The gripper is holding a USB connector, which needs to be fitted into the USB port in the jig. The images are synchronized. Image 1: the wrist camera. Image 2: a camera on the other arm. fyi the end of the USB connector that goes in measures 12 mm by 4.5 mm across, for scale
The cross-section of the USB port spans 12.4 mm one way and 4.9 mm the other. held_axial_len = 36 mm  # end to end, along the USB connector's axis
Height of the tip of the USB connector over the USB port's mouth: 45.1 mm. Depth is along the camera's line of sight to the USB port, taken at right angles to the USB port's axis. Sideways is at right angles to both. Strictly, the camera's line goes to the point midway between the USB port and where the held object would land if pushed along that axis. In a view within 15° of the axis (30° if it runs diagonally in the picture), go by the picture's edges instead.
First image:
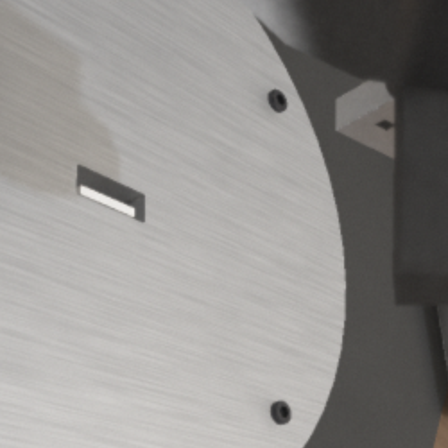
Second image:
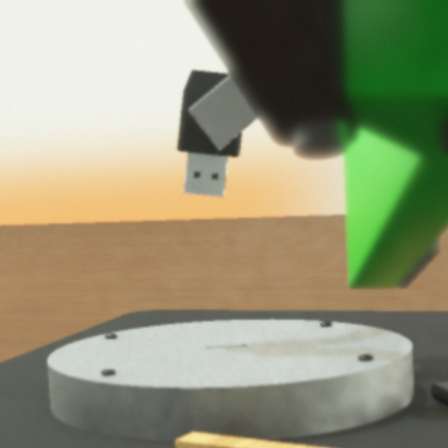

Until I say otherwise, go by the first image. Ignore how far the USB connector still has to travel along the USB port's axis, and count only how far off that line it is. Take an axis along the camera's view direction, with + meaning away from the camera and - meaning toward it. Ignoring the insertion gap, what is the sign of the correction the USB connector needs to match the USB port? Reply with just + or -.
-
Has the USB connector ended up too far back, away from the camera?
Yes
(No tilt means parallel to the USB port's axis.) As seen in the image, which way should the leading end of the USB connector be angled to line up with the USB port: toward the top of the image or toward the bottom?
top
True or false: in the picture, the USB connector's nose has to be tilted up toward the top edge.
True
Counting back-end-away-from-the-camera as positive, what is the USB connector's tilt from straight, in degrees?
-9 degrees
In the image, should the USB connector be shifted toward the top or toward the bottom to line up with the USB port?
Toward the top
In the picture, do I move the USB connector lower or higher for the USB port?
Move it higher in the picture.
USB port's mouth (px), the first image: (112, 194)
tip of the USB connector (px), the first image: (370, 132)
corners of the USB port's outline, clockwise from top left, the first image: (77, 163), (145, 194), (145, 223), (75, 193)
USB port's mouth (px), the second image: (226, 346)
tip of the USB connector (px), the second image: (203, 195)
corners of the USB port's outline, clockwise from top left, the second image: (205, 346), (246, 343), (248, 346), (207, 349)
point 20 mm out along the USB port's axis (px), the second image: (224, 280)
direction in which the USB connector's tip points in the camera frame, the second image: [-0.10, 0.99, 0.13]
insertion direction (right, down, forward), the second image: [0.05, 0.98, 0.18]
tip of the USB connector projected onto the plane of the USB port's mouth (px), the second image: (210, 344)
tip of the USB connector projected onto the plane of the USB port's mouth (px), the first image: (137, 232)
